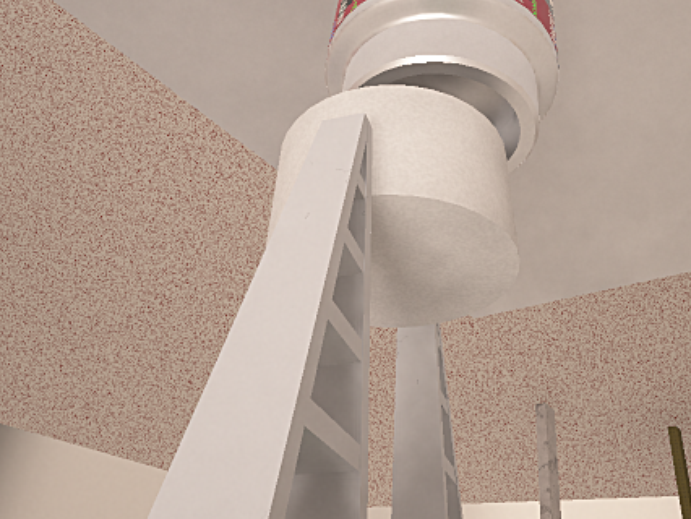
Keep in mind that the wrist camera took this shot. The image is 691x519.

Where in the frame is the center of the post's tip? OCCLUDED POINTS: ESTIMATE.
(436, 135)

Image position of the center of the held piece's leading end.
(393, 167)

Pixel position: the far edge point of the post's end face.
(429, 191)

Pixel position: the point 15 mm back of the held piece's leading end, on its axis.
(392, 217)

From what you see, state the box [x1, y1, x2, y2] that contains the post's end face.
[340, 62, 535, 192]

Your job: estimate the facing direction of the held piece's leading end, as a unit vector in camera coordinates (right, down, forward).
[0.01, -0.80, 0.60]

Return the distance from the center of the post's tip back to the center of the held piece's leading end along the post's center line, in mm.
11.1

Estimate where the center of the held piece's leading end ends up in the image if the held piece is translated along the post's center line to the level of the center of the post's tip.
(396, 134)

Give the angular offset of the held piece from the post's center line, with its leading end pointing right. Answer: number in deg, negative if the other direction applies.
-4

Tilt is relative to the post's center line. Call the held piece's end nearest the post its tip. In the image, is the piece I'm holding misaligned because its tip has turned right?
No

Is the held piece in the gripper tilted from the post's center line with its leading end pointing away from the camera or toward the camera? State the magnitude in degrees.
2° away

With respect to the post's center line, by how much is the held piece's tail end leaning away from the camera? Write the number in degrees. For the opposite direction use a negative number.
-2

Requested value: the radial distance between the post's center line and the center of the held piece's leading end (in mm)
10.2

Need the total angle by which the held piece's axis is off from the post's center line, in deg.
5
